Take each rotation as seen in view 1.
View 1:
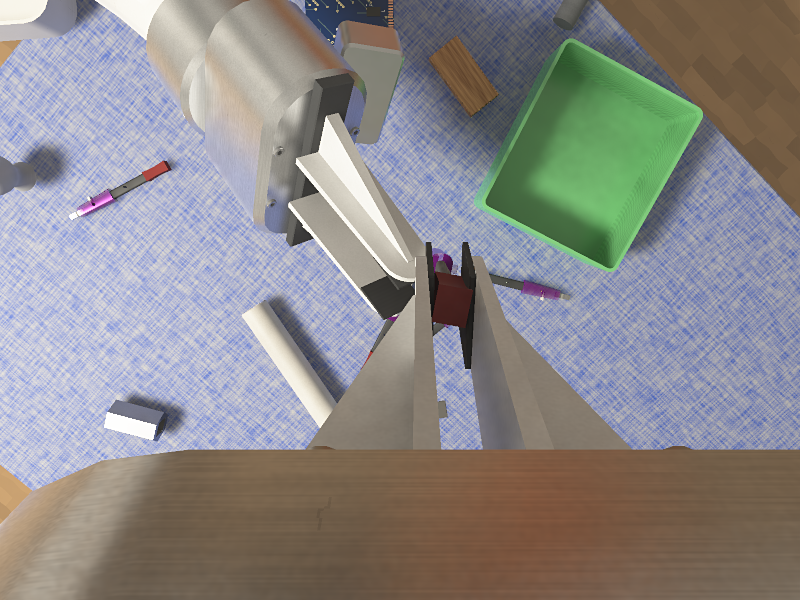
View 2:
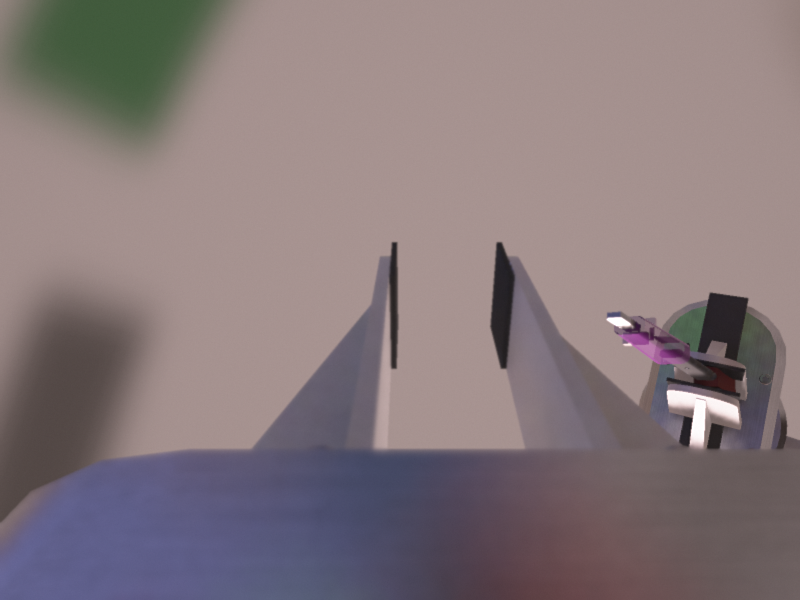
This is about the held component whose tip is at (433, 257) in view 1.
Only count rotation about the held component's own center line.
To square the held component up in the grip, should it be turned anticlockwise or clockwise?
anticlockwise
